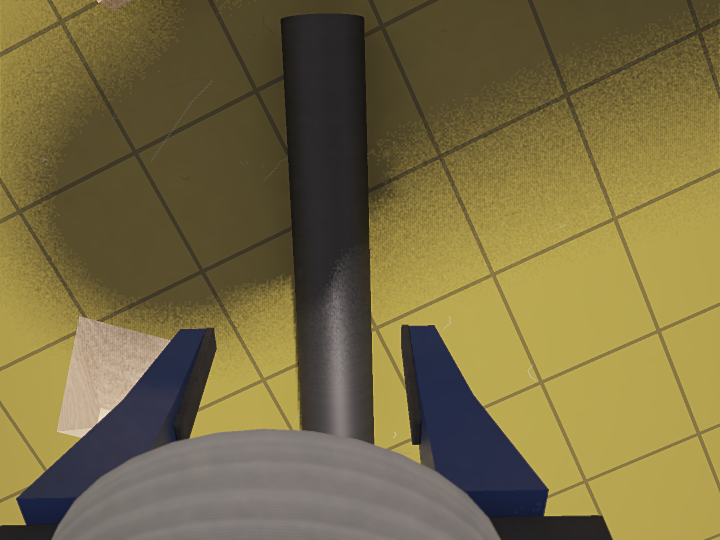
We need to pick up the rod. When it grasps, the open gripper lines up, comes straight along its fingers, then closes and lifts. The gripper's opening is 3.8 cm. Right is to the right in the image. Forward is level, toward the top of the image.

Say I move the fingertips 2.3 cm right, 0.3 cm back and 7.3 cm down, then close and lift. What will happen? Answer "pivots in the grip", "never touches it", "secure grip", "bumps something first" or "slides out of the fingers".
bumps something first

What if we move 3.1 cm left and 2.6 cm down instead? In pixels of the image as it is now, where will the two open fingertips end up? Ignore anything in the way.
[112, 301] and [268, 299]

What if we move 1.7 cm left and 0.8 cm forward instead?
[127, 301] and [315, 298]

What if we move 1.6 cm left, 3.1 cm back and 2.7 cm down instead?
[181, 415] and [328, 413]

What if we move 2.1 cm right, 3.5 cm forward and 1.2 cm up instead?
[312, 168] and [530, 165]

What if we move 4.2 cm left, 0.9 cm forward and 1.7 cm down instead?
[43, 275] and [211, 273]

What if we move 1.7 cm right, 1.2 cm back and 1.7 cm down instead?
[305, 359] and [467, 357]

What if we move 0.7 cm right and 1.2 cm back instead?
[250, 389] and [431, 386]
